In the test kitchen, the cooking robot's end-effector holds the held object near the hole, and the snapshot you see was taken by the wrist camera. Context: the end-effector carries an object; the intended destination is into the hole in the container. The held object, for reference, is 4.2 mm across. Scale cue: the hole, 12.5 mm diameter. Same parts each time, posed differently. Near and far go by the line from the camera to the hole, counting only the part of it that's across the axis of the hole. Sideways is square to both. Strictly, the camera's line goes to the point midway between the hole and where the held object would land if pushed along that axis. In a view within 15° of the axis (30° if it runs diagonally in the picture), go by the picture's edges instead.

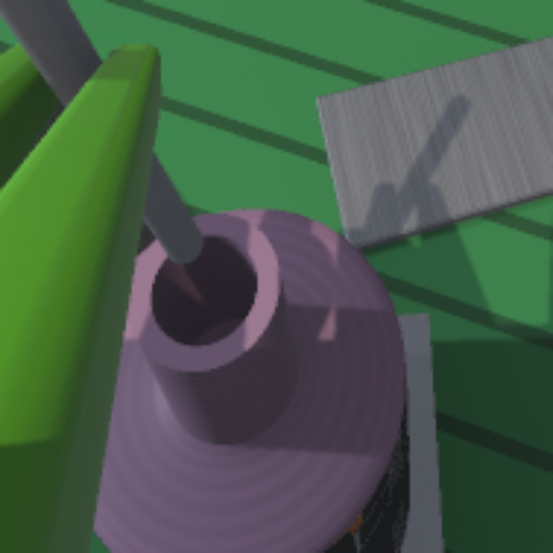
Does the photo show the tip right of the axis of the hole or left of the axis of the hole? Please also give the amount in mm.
0 mm
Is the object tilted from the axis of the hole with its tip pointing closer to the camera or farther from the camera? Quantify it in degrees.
farther, 6°
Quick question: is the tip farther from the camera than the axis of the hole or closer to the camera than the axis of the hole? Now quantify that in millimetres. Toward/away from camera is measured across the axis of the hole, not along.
farther, 3 mm
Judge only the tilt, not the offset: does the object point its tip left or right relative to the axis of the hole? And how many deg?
right, 4°

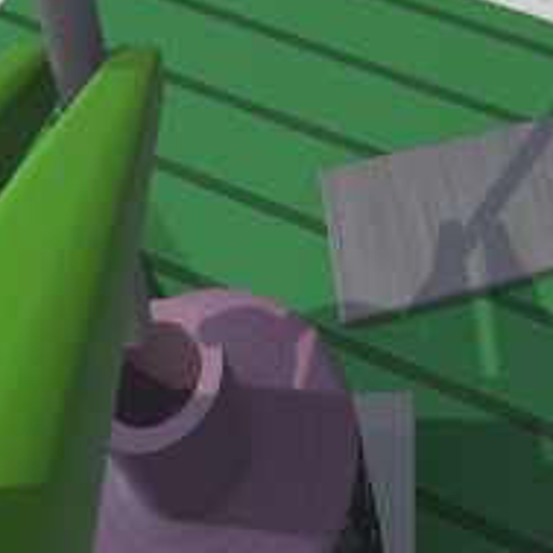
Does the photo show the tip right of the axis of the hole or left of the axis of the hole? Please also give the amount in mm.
0 mm
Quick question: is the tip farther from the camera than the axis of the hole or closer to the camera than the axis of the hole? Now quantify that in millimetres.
closer, 5 mm
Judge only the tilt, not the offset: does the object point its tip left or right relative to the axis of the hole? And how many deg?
left, 6°

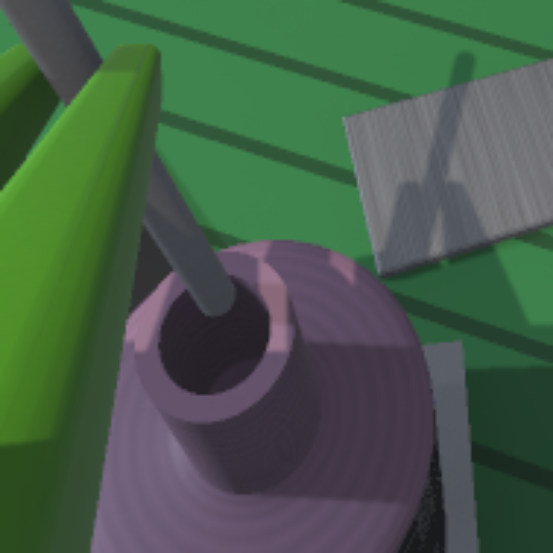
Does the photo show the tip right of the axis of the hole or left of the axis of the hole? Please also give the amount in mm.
right, 2 mm
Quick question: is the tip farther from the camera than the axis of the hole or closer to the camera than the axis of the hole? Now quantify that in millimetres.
farther, 3 mm
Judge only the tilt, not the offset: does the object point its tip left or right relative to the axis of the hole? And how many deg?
right, 3°

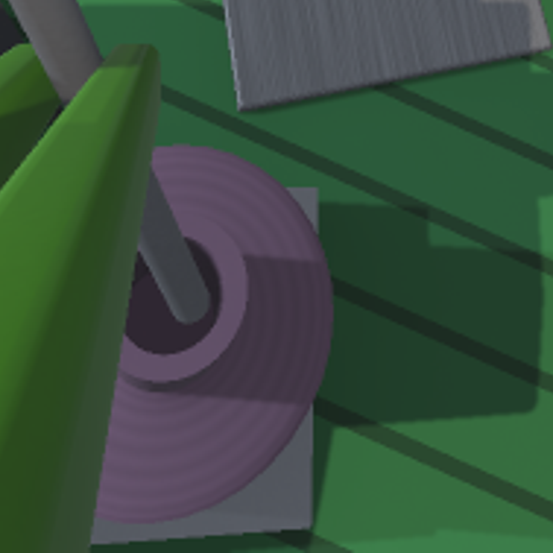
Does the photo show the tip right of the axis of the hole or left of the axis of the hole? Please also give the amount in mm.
right, 2 mm
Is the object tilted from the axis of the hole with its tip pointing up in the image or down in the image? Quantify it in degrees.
down, 13°
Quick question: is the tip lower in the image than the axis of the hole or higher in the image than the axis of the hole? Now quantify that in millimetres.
lower, 1 mm
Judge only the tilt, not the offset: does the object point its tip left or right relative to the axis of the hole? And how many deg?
right, 13°

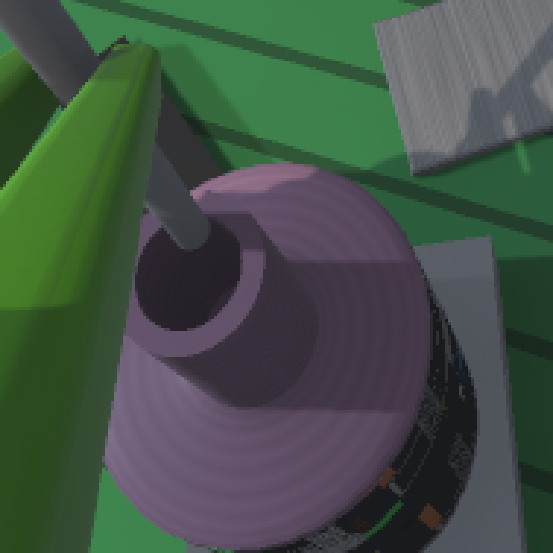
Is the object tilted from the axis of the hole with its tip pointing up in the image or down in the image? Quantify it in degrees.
up, 3°
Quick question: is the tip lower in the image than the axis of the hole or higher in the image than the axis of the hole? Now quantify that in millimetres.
higher, 4 mm
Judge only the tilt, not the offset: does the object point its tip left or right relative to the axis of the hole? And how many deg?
left, 6°

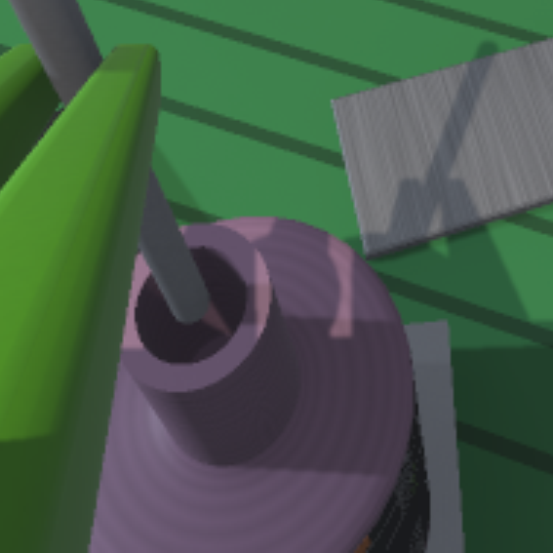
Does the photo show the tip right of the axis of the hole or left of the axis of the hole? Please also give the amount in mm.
0 mm
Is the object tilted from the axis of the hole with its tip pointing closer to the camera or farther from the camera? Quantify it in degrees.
0°
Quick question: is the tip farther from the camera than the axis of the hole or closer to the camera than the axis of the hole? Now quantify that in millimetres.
0 mm
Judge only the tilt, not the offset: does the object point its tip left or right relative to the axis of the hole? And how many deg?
0°

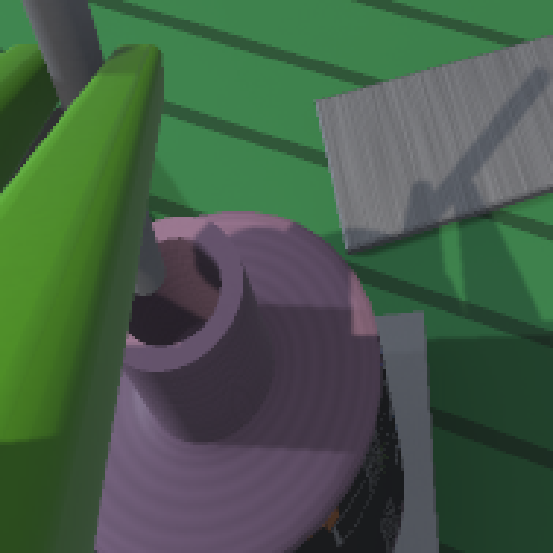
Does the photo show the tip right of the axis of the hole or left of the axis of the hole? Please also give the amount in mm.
left, 1 mm
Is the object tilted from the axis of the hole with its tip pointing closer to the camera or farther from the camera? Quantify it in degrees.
farther, 6°
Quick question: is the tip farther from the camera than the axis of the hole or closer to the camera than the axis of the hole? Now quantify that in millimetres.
closer, 1 mm
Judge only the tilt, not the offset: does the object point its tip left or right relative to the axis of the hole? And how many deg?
left, 3°

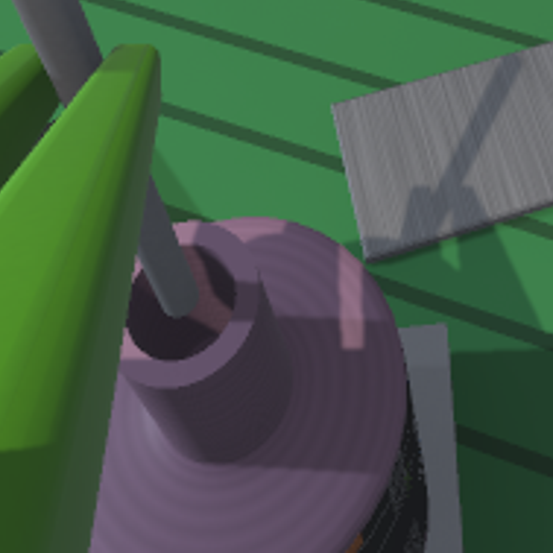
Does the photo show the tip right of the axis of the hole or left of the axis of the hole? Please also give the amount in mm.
0 mm
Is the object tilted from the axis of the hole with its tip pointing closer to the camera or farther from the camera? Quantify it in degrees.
farther, 2°
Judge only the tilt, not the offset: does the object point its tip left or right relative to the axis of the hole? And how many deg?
left, 1°
